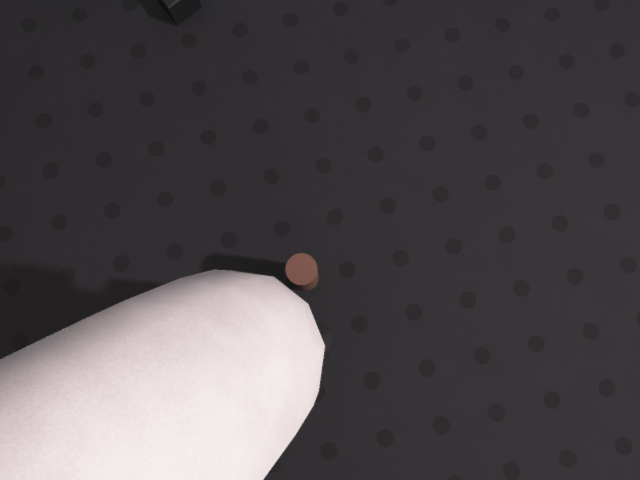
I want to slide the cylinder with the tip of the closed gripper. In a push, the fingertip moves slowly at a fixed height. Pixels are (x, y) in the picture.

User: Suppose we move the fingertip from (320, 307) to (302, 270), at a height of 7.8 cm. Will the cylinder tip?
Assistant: Yes
